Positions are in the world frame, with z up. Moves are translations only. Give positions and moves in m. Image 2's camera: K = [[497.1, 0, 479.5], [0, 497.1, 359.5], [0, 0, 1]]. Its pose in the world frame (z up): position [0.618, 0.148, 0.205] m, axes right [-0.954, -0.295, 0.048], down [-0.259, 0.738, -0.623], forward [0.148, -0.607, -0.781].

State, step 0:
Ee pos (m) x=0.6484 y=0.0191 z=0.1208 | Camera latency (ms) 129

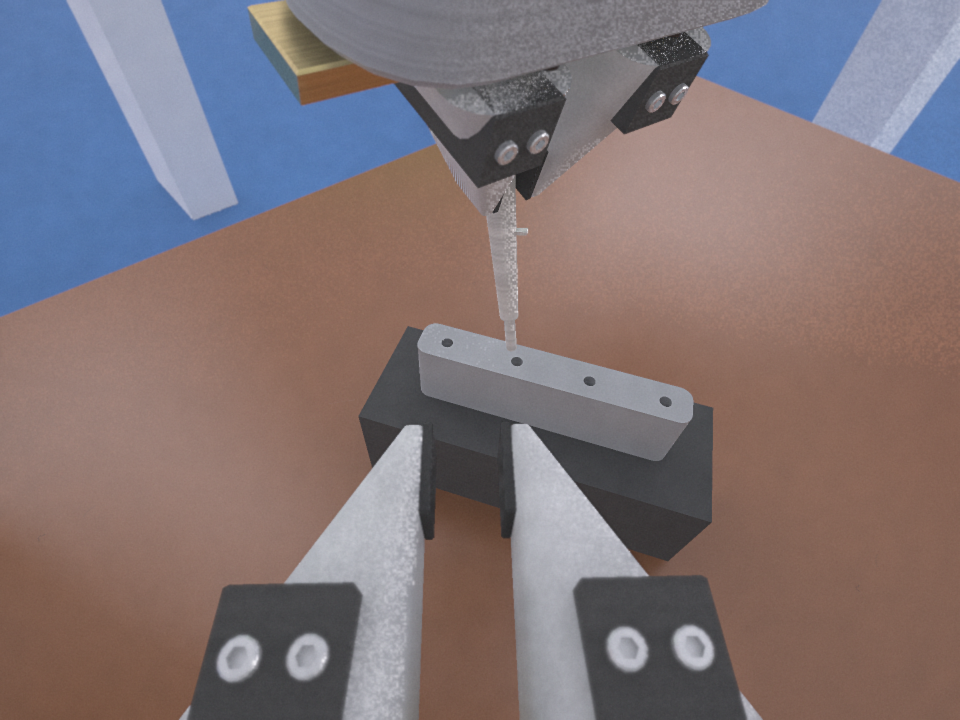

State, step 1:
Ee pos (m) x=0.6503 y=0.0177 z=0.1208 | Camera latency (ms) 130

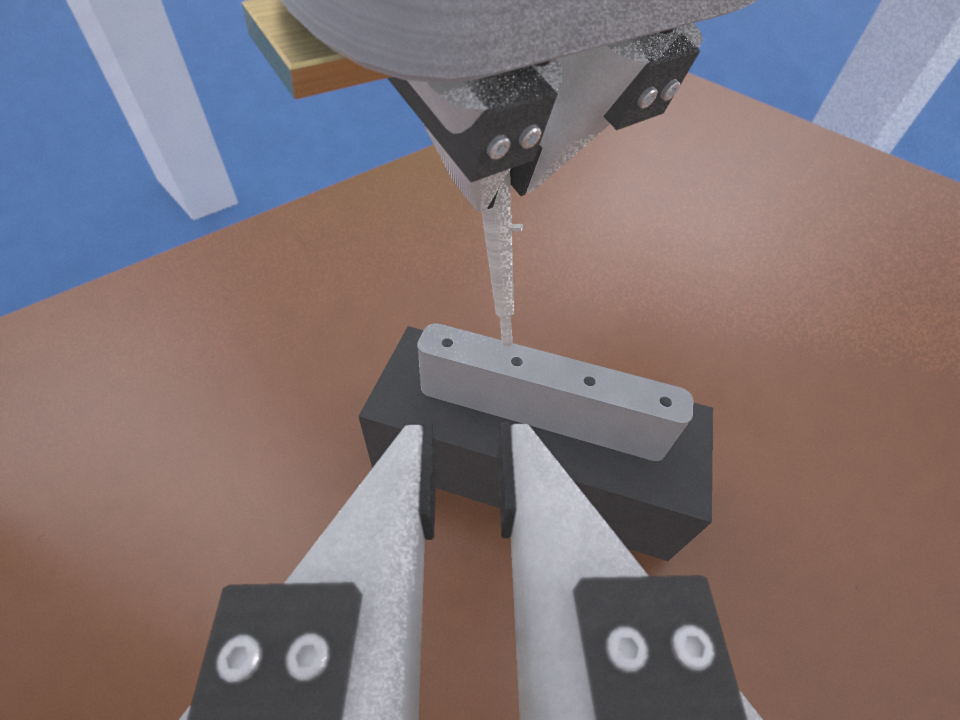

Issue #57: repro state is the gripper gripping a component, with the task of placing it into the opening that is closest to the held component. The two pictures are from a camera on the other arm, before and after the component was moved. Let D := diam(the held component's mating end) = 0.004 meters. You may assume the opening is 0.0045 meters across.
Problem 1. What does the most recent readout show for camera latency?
130 ms

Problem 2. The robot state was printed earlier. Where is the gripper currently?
x=0.6503 y=0.0177 z=0.1208
